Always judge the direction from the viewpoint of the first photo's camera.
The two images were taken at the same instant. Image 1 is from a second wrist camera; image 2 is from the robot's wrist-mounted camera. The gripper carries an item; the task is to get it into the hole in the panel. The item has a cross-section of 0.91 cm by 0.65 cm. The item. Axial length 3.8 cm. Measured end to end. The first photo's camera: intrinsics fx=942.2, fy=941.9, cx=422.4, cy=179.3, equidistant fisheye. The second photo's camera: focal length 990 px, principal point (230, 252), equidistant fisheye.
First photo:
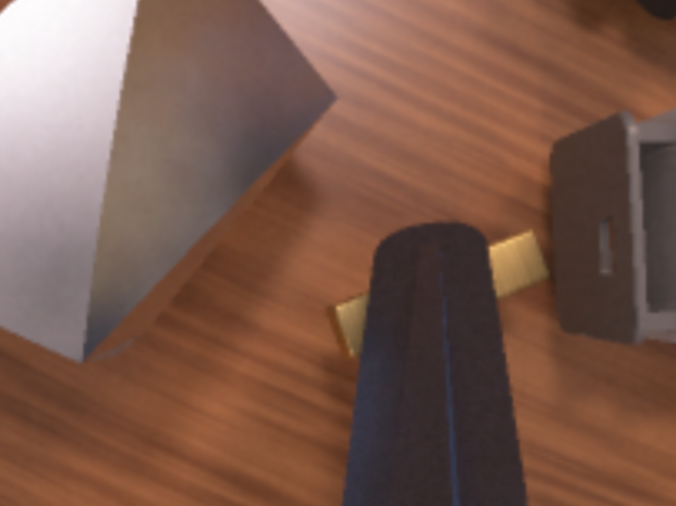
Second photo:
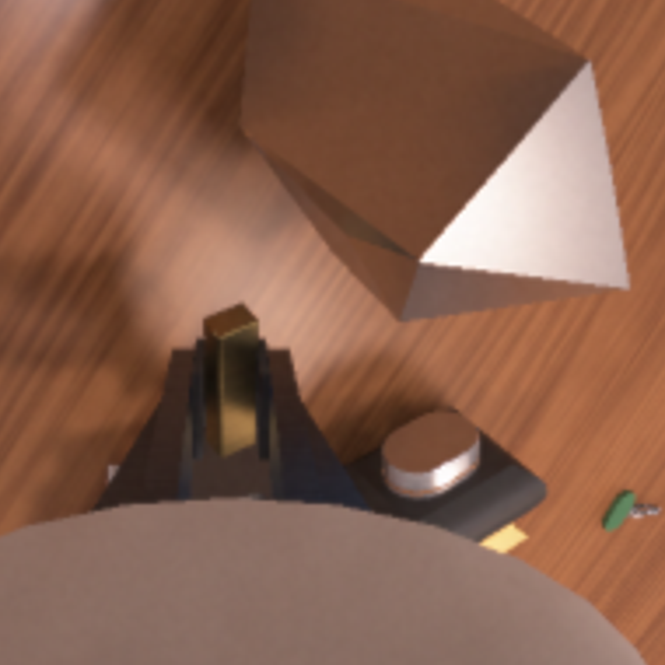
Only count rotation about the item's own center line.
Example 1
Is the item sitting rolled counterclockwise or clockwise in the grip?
counterclockwise
